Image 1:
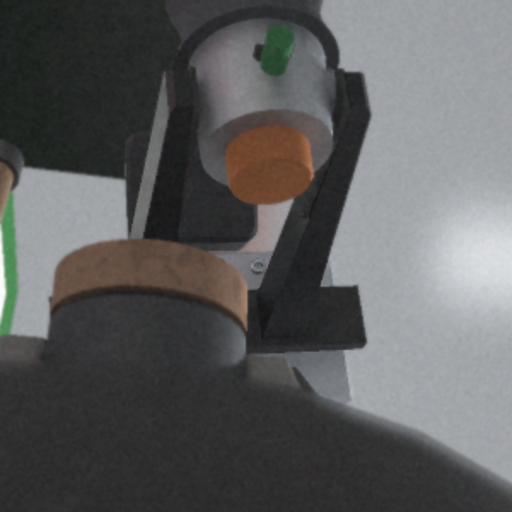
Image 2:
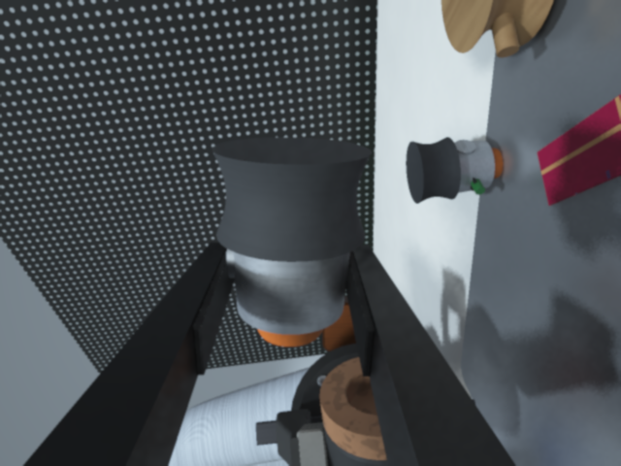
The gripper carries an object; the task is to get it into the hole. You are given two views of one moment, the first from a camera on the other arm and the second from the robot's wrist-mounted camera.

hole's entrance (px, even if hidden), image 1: [152, 287]
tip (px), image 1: [271, 182]
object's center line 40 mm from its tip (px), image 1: [246, 2]
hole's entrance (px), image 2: [377, 390]
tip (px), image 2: [290, 328]
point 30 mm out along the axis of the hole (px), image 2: [369, 290]
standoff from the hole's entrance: 25.3 mm
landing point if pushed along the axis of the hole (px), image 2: [303, 413]
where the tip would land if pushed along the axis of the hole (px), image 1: [267, 312]
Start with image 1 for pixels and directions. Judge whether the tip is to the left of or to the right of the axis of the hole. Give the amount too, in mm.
right, 19.1 mm
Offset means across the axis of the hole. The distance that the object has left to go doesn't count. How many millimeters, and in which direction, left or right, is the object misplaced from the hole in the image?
19.1 mm, right
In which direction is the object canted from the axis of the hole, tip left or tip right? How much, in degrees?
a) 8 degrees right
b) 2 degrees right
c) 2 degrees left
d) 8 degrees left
a
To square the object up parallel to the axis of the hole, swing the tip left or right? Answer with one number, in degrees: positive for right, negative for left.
-8
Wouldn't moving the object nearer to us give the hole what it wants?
Yes
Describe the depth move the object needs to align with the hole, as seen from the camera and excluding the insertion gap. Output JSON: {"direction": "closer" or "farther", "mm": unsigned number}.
{"direction": "closer", "mm": 6.8}
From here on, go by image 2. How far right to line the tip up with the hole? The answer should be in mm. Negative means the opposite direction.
19.6
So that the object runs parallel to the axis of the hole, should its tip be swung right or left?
right
